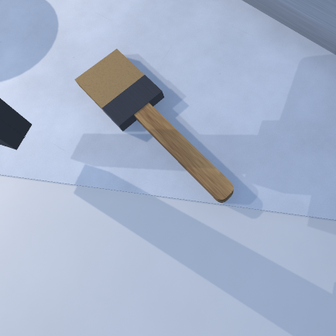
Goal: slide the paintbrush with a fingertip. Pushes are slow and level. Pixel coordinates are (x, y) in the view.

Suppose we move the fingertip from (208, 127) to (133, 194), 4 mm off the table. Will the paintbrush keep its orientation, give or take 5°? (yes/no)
no
